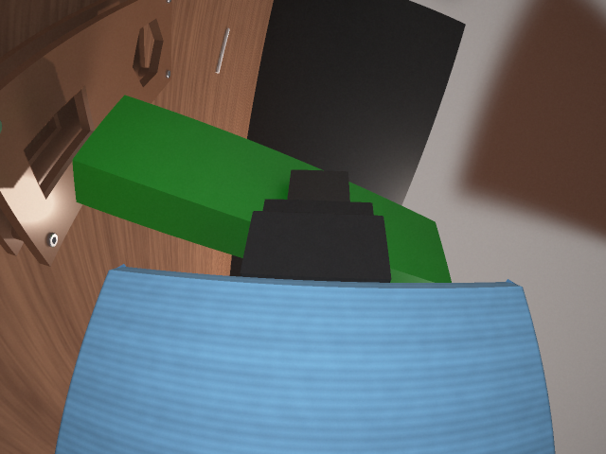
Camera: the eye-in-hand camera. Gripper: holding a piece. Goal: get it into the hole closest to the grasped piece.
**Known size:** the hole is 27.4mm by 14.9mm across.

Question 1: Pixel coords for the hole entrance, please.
(63, 138)
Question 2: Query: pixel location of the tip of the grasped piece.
(99, 145)
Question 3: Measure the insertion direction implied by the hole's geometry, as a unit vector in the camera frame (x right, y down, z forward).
[-0.98, -0.17, -0.14]
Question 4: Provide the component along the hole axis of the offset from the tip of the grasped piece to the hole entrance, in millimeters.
13.1 mm
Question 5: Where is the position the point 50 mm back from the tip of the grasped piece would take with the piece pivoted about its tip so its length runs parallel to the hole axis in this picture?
(293, 174)
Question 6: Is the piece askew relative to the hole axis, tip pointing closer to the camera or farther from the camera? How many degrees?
closer, 11°
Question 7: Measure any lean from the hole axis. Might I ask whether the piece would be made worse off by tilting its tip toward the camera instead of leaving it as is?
Yes
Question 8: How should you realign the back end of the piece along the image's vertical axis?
Tilt it up
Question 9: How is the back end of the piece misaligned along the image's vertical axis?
Tilted down
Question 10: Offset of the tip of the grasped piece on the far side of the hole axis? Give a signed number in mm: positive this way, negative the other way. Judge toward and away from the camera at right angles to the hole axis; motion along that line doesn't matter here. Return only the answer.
-1.2
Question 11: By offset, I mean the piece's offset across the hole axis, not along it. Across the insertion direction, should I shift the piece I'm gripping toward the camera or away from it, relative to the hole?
I should shift it away from the camera.
